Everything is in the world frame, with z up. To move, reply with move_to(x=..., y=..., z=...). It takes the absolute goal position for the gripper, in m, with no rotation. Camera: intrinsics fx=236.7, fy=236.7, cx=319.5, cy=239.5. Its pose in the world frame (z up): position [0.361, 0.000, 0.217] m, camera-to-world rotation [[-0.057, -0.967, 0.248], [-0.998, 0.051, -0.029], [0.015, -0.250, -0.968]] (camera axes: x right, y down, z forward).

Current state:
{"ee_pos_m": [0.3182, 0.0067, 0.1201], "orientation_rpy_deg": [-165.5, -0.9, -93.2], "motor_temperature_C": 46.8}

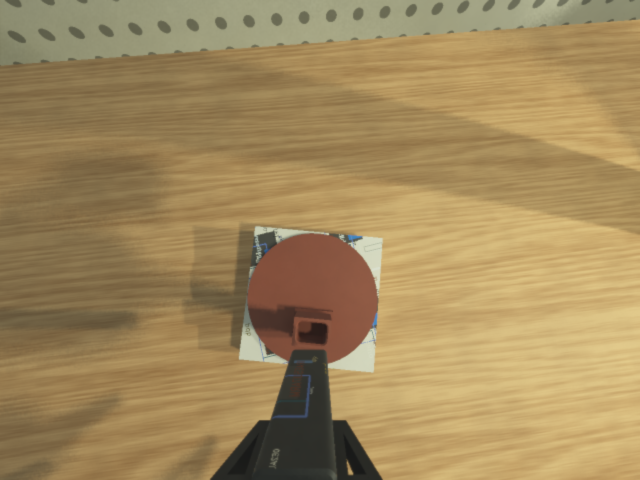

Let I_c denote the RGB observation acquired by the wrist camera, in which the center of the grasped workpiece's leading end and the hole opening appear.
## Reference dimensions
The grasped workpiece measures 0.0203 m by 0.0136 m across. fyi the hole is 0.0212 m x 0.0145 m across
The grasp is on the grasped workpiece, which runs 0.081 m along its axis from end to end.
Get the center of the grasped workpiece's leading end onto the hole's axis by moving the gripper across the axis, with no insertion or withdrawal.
move_to(x=0.3247, y=0.0060, z=0.1211)
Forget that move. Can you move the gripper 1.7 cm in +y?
move_to(x=0.3182, y=0.0237, z=0.1201)
